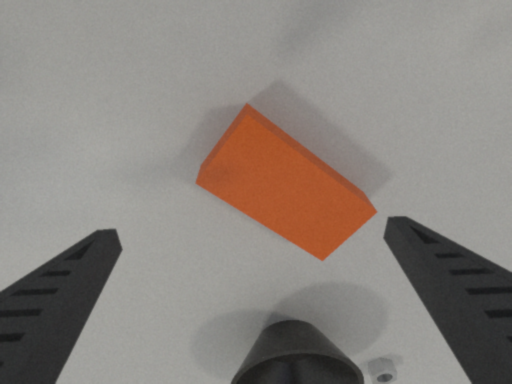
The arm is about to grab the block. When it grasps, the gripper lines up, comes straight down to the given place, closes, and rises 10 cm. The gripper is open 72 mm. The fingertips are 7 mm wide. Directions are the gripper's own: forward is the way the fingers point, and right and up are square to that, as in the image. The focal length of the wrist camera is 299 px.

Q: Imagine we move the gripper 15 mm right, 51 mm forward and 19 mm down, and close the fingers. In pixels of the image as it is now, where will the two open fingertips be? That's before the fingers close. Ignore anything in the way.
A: (205, 200) and (365, 193)

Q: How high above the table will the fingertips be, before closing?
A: 24 mm

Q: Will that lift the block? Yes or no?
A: No
